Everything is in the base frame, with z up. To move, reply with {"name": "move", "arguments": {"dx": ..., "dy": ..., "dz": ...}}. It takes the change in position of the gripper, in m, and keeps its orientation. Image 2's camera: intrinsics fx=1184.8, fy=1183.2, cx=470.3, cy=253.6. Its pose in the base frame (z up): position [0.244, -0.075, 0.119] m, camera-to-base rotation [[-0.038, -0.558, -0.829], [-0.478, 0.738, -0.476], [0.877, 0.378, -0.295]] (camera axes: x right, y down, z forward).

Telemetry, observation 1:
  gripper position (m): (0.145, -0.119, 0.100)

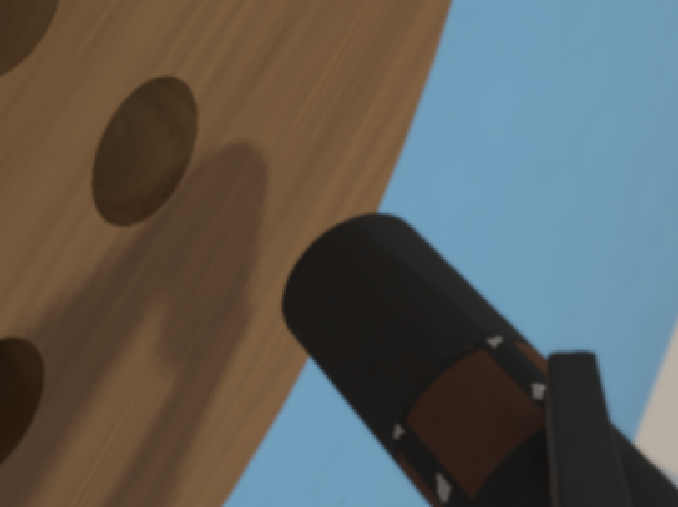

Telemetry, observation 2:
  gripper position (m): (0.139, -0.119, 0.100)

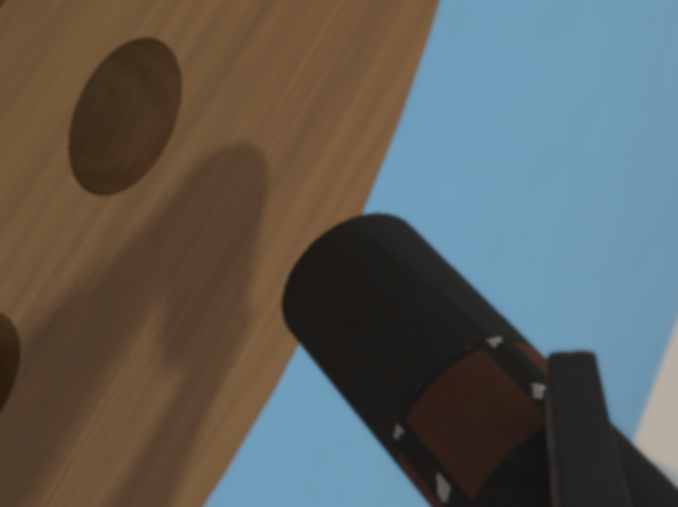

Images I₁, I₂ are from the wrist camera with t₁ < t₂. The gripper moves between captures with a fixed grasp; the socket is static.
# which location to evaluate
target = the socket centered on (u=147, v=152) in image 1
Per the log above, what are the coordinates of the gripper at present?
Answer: (0.139, -0.119, 0.100)
